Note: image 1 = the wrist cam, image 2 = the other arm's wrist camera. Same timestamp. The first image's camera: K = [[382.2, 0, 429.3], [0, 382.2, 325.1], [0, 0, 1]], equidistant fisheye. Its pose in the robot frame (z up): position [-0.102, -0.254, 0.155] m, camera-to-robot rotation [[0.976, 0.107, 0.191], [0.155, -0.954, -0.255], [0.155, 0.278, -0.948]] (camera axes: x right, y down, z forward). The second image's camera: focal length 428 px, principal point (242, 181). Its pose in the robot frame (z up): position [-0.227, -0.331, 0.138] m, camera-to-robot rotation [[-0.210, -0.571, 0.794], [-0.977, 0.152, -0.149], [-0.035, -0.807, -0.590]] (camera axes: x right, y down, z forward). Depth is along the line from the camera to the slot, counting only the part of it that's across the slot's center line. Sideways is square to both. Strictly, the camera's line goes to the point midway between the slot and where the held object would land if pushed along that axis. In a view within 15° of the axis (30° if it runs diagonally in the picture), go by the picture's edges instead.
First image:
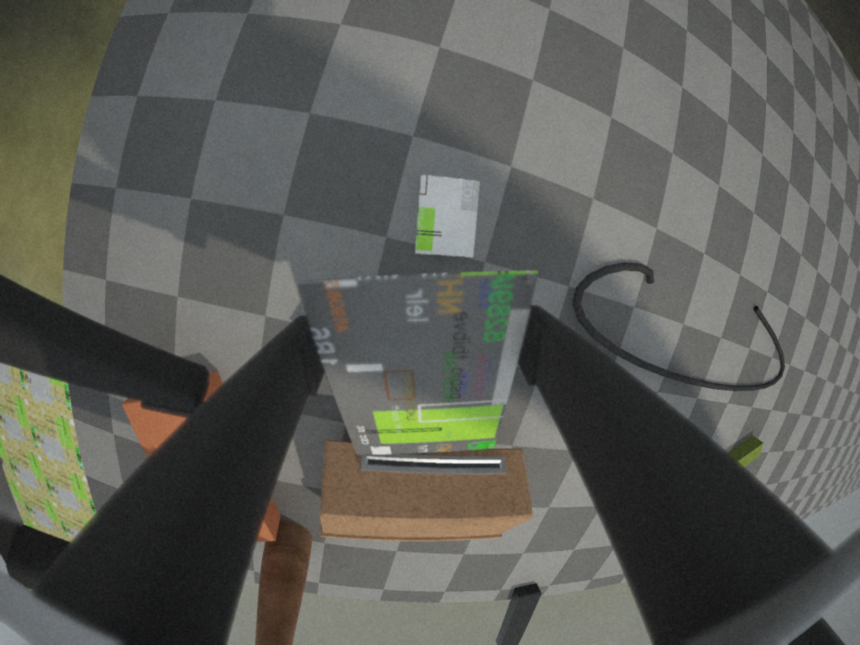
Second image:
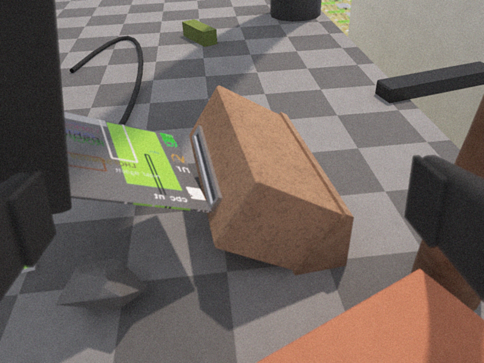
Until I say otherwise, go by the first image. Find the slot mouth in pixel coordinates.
(436, 464)

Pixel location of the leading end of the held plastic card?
(425, 451)

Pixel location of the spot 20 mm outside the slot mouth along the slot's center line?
(449, 445)

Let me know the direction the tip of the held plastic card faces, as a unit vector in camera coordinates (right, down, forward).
[0.01, 0.70, 0.71]

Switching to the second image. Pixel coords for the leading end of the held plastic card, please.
(189, 170)

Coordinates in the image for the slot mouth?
(203, 162)

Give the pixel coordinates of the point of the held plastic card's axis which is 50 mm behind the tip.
(71, 150)

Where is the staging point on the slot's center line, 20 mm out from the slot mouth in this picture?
(162, 147)

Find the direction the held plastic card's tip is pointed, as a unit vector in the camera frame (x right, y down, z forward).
[0.80, 0.13, 0.59]

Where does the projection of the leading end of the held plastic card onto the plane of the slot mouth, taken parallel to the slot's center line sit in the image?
(202, 174)

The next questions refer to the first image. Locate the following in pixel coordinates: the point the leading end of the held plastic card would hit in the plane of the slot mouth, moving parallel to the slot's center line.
(422, 457)

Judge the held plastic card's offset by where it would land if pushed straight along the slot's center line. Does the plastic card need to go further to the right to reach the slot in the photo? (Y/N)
Y

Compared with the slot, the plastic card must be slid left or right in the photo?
Right

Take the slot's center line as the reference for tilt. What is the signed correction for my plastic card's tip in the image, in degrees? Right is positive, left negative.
-13.0°

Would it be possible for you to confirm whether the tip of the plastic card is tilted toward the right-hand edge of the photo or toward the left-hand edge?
It is tilted toward the right-hand edge.

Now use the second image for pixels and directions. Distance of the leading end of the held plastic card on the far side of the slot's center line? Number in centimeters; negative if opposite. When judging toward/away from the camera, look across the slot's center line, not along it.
-0.4

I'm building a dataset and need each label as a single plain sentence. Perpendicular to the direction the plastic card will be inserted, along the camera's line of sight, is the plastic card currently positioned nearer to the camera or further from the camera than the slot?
It is positioned nearer to the camera.
